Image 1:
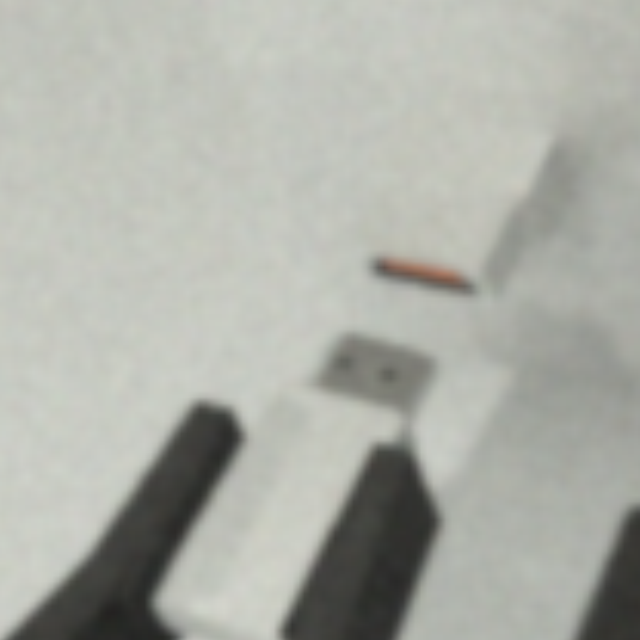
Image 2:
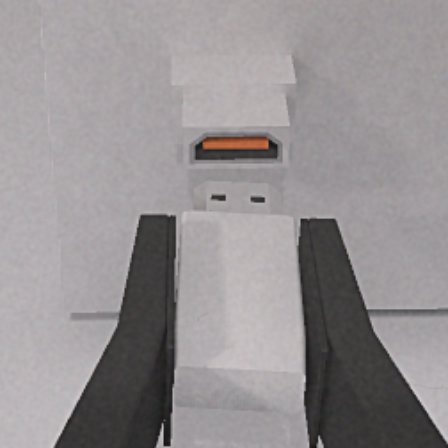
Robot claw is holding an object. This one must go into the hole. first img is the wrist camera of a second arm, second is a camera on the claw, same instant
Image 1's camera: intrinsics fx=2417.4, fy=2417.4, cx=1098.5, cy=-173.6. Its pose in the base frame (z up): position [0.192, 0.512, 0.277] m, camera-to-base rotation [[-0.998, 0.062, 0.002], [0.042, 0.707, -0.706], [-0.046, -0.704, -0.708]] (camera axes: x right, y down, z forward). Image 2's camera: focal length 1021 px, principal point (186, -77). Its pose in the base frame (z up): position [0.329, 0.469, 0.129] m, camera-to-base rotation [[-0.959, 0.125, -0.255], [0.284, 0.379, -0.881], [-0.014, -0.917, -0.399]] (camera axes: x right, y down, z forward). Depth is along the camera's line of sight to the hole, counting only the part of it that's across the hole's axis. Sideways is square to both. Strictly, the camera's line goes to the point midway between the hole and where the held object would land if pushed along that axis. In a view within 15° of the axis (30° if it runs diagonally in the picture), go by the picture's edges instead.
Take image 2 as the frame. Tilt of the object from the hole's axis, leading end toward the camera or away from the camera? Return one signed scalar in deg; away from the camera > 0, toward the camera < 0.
-1
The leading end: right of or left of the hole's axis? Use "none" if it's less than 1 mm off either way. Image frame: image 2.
none
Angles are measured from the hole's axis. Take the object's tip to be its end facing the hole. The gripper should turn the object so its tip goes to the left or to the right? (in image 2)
So the tip goes to the left.
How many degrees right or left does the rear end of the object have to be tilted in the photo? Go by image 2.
2° right.
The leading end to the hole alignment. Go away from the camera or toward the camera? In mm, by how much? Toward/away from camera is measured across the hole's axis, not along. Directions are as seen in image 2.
1 mm toward
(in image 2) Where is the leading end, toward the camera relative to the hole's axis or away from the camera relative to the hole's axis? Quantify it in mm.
1 mm away
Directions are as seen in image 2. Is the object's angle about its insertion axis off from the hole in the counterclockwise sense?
No.
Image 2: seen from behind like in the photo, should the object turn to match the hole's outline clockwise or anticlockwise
anticlockwise
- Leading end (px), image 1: (386, 348)
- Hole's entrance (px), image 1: (422, 275)
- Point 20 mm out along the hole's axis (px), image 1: (350, 411)
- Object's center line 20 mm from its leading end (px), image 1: (306, 490)
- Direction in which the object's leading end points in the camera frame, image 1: [0.28, -0.70, 0.66]
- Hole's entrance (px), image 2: (236, 147)
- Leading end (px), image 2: (237, 192)
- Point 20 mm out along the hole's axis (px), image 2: (241, 226)
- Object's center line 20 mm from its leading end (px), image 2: (237, 283)
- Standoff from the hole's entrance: 10 mm
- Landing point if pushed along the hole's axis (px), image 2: (234, 153)
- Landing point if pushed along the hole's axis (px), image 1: (422, 280)
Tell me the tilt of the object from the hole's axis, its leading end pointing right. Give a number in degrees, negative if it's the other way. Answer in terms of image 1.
+2
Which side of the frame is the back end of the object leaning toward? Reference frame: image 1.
Left
